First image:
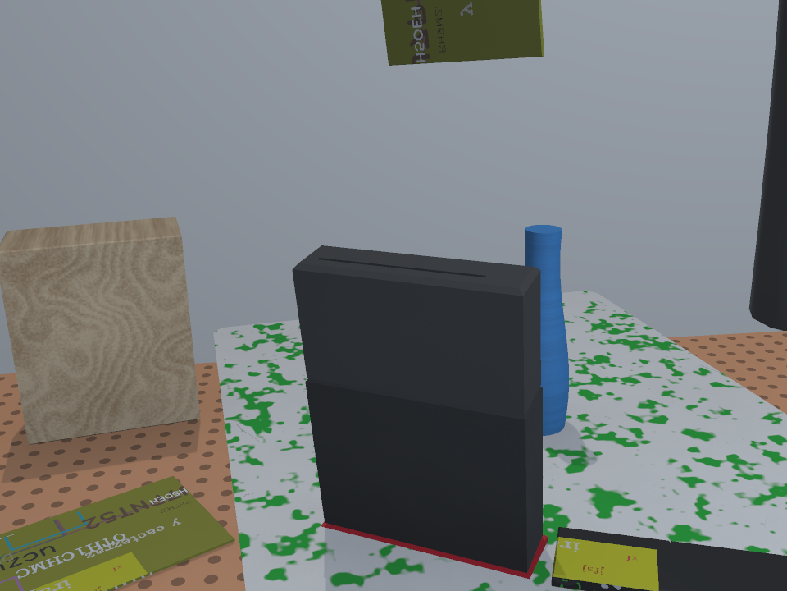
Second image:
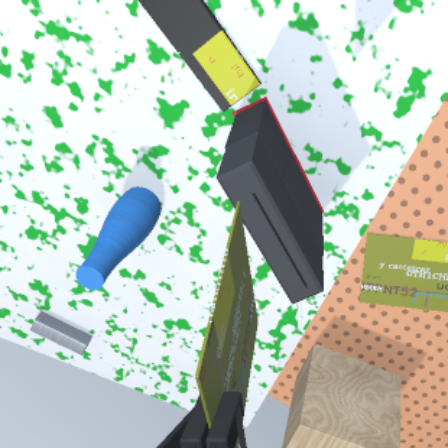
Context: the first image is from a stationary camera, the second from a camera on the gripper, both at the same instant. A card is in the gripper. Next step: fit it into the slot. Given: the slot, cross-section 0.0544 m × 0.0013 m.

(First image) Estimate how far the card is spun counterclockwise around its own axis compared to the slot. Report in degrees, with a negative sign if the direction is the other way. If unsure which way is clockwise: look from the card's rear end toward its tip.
-23

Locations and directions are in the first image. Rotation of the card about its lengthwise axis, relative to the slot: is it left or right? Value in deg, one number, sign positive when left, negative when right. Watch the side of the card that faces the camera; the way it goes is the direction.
23

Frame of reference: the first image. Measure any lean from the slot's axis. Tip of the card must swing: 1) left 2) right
1

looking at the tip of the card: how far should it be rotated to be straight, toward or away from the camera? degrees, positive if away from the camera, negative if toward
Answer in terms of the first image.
+6°

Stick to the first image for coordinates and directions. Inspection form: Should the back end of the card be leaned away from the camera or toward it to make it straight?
The back end should be leaned 6° toward the camera.

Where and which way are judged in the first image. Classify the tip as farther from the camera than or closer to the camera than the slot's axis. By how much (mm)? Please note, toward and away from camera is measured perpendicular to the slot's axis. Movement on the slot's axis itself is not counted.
9 mm closer

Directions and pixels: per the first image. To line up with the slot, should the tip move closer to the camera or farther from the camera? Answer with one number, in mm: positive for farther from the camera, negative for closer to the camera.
9
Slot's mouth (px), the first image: (398, 267)
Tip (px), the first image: (459, 61)
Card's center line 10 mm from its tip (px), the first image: (455, 20)
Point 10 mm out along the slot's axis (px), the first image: (395, 235)
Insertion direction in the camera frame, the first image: [0.07, 0.90, 0.42]
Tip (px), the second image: (248, 266)
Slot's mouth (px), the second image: (281, 243)
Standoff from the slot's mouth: 60 mm
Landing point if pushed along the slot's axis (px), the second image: (259, 203)
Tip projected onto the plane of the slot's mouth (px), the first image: (468, 274)

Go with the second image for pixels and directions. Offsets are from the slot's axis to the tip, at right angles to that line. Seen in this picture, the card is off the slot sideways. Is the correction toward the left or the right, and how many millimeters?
Toward the right, 13 mm

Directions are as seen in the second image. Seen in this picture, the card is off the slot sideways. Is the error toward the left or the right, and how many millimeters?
Toward the left, 13 mm

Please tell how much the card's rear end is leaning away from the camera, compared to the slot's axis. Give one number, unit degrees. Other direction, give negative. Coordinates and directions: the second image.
7

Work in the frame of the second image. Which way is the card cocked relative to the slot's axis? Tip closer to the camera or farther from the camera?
Closer
